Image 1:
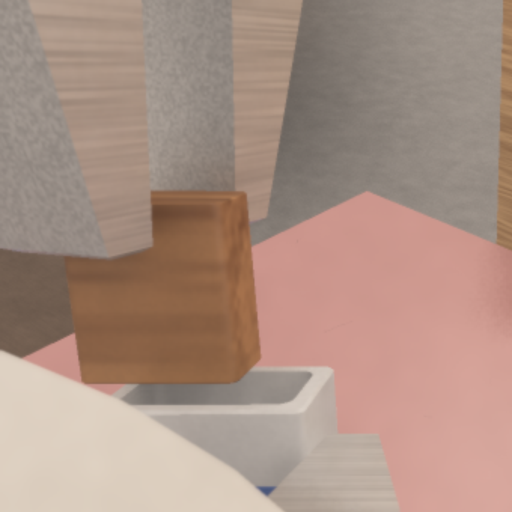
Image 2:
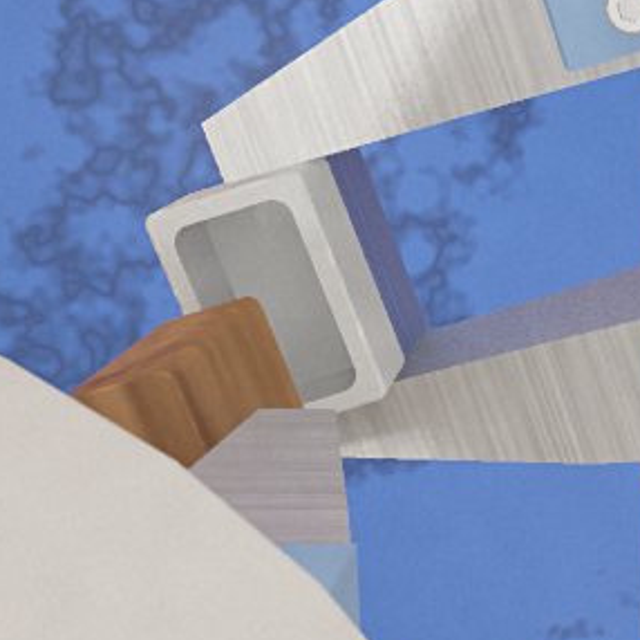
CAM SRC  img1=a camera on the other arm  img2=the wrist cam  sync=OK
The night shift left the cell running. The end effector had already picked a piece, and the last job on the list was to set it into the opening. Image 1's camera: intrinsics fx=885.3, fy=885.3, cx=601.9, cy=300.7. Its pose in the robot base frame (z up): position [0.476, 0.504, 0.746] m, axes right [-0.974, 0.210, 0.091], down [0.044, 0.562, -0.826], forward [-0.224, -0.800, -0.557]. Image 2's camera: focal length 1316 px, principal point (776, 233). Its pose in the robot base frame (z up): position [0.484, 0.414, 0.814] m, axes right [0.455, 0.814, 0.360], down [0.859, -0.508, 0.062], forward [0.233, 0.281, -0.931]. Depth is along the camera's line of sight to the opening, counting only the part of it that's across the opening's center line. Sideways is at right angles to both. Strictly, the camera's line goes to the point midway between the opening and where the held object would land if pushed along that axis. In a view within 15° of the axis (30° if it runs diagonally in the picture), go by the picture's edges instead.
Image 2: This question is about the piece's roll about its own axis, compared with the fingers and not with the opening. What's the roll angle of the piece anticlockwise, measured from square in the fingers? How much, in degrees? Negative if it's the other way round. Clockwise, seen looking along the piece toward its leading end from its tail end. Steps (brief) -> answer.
Across its leading end, its midline runs from (205, 308) to (279, 482)
Square in the fingers, that would run from (236, 303) to (248, 487)
So it's rolled about 18° anticlockwise
Answer: 18
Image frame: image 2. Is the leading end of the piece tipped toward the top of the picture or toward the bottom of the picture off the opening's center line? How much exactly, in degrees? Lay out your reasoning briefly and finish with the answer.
Leading end at (242, 397)
10 mm back along its center line: (209, 432)
If it were straight, that would be at (209, 432)
The difference has a component of 0.0 px toward the bottom of the picture
At about 9.58 px/mm, that's 0.0 / 9.58 = 0.0 mm
Its tail end leans asin(0.0 / 10) = 0° that way
Answer: 0°
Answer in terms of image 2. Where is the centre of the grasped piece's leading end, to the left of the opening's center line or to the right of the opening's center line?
left
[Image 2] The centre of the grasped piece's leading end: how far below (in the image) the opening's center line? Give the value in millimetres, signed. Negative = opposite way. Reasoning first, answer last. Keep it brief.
Leading end at (242, 397), opening at (266, 310)
Gap along the axis ≈ 0.3 mm
Pushed straight in, it lands at (243, 396)
Its miss has a component of 85.7 px toward the bottom of the picture
Scale that way ≈ 9.08 px/mm
Offset = 85.7 / 9.08 = 9.4 mm
Answer: 9.4
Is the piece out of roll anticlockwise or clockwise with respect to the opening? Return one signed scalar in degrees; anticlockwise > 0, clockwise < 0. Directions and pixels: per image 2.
0
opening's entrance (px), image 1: (220, 387)
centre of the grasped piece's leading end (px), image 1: (175, 370)
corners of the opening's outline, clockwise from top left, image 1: (112, 405), (156, 371), (316, 370), (290, 404)
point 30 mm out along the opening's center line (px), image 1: (196, 158)
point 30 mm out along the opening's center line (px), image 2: (155, 413)
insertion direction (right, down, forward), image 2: [-0.07, -0.23, 0.97]
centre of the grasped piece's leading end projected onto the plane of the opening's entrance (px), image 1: (175, 372)
